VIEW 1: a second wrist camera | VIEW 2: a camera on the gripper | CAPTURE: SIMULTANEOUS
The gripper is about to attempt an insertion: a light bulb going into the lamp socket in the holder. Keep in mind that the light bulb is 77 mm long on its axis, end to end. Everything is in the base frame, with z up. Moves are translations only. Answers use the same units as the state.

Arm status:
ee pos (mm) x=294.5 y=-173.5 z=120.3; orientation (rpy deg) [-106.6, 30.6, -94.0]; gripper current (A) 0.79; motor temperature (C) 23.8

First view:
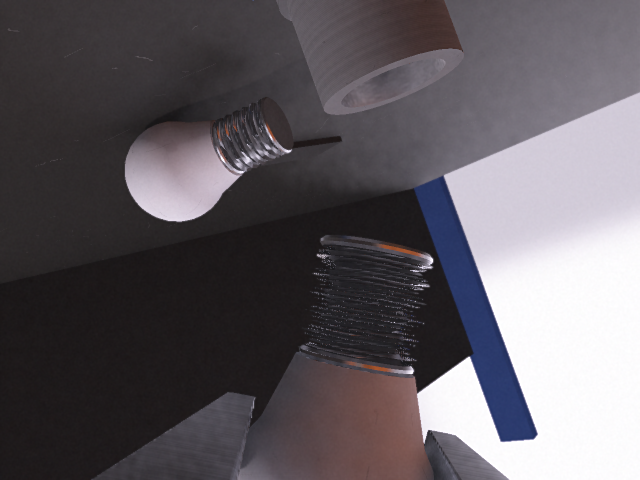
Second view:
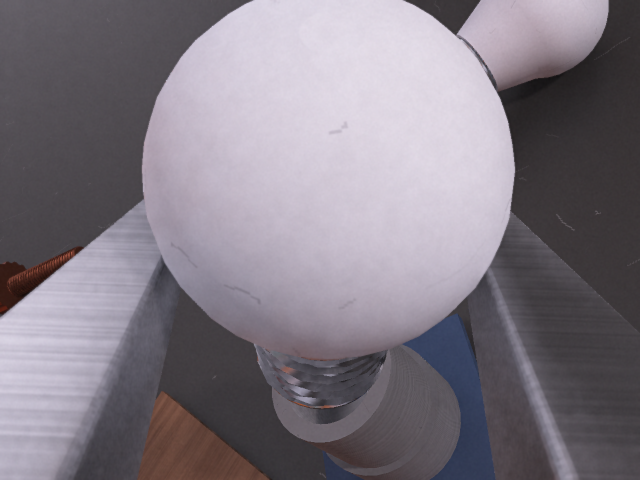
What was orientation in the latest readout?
[-106.6, 30.6, -94.0]
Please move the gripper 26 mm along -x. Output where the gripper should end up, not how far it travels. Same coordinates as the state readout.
x=268.5 y=-173.5 z=120.3
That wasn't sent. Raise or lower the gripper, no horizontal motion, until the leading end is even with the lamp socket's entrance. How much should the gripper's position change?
x=0.0 y=0.0 z=-35.9
